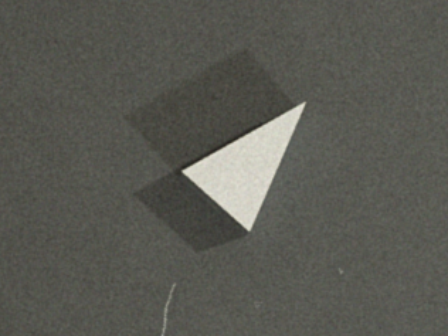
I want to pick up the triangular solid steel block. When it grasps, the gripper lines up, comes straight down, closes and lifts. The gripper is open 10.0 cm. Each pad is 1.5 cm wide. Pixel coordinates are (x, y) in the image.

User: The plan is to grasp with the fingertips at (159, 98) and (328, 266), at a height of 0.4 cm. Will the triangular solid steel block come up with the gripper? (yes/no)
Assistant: yes
